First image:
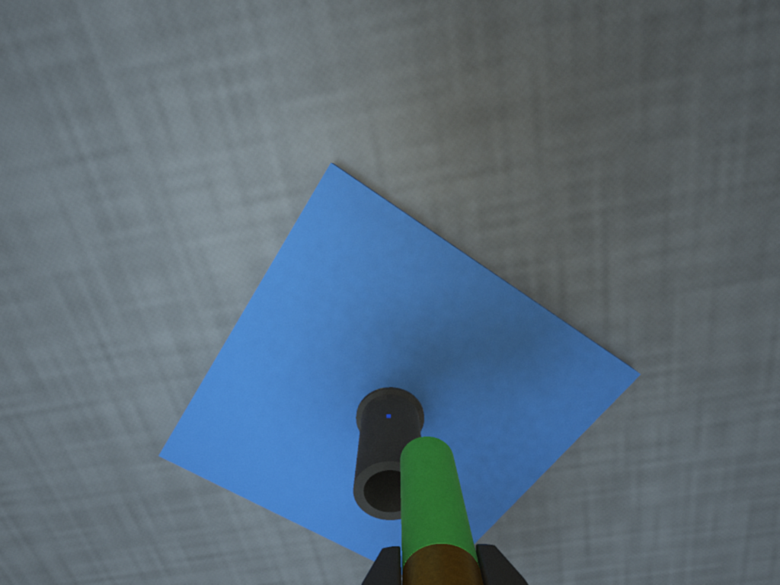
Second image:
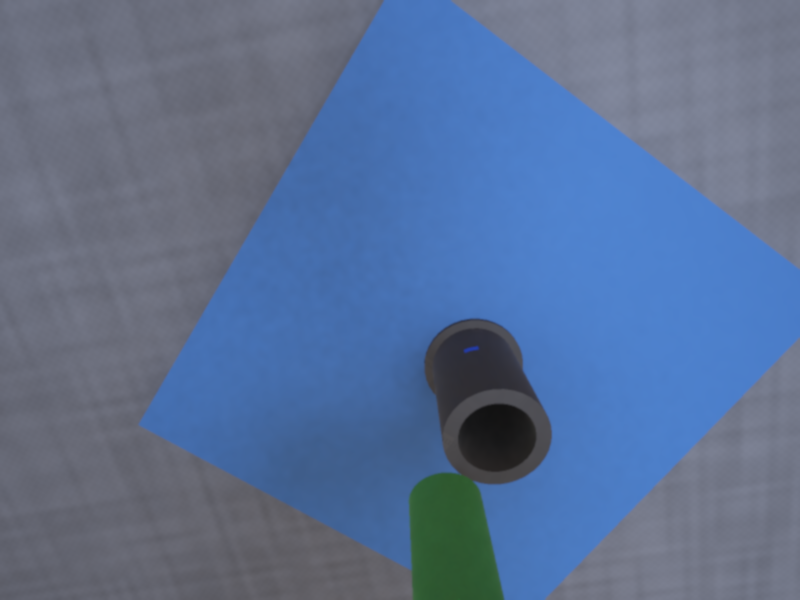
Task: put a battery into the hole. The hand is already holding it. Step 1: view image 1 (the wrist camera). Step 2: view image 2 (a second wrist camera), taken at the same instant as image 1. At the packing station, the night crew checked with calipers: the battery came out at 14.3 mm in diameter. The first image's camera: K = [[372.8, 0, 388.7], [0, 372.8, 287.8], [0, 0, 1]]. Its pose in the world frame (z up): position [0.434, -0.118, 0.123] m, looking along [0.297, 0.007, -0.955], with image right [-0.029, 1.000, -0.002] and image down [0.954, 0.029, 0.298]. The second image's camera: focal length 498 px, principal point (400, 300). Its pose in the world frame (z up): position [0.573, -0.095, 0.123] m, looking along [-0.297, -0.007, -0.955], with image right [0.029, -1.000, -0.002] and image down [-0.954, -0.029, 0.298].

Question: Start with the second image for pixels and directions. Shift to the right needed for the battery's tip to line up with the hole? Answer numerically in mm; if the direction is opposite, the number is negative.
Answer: +12.4
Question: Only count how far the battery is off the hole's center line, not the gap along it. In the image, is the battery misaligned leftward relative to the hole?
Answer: Yes
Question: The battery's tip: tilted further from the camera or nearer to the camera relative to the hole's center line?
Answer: Nearer
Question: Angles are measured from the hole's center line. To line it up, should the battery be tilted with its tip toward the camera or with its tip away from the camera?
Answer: Tilt it 6° with its tip away from the camera.
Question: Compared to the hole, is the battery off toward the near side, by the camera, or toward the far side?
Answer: Toward the far side, 10.2 mm.
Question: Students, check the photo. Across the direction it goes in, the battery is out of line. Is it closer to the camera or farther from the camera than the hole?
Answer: Farther
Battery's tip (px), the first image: (426, 459)
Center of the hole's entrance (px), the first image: (390, 491)
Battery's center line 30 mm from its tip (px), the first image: (439, 563)
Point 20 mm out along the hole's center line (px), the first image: (390, 562)
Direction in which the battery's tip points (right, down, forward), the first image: [0.02, -0.20, 0.98]
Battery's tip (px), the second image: (444, 499)
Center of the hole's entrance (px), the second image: (497, 438)
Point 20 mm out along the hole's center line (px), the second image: (521, 511)
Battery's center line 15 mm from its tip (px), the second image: (453, 567)
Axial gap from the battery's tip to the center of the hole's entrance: 1.7 mm
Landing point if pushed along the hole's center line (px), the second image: (444, 493)
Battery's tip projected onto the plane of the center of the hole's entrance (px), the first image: (426, 454)
